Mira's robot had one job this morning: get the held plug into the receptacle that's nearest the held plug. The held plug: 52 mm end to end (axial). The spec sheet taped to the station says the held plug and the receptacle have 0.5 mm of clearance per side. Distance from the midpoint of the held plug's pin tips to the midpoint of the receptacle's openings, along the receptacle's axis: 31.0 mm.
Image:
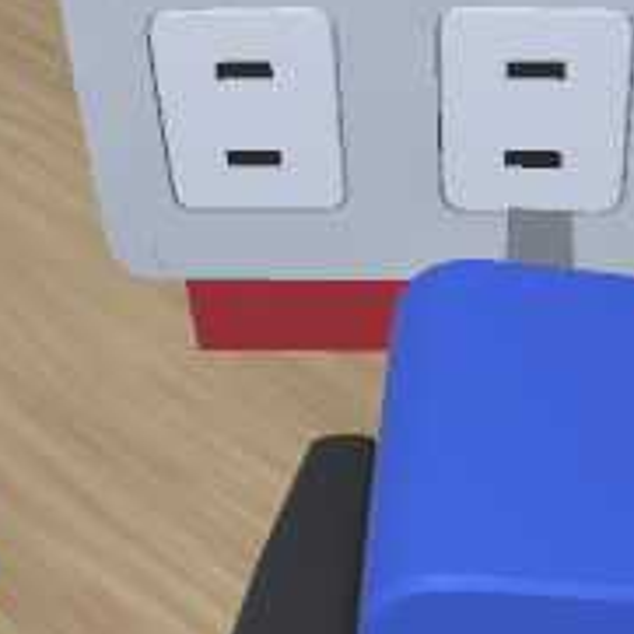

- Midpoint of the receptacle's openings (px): [534, 115]
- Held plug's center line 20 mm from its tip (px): [529, 402]
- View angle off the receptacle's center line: 30°
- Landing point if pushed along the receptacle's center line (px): [534, 113]

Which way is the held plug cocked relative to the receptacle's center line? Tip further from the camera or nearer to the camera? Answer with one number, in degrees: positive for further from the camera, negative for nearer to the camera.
-3

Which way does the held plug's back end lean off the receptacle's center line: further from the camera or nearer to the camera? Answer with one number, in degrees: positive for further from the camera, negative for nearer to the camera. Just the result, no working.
3

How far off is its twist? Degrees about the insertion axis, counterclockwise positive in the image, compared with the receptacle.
-7

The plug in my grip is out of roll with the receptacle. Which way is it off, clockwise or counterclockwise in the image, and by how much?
Clockwise, by 7°.
